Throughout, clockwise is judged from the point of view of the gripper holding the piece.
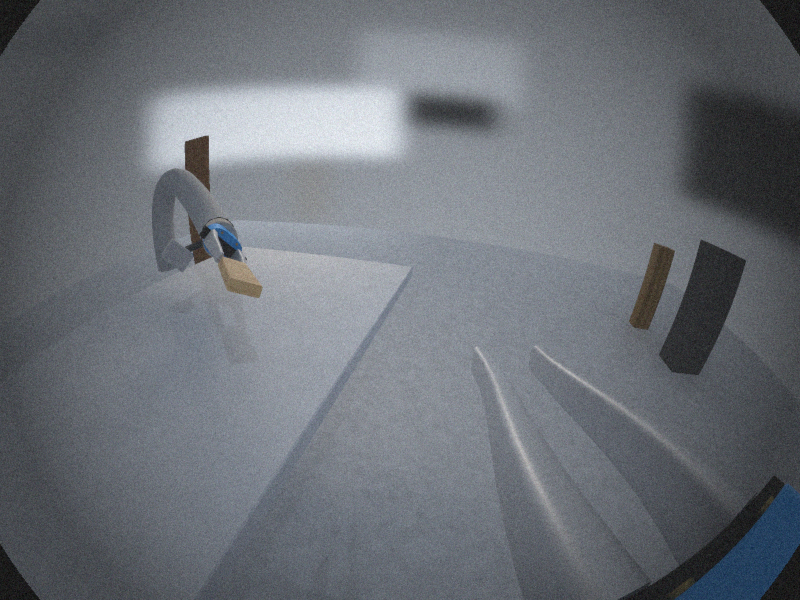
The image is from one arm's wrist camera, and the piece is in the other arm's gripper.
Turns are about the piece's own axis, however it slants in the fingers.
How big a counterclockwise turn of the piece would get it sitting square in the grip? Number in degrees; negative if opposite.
19
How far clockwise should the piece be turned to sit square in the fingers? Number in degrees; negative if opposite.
-19
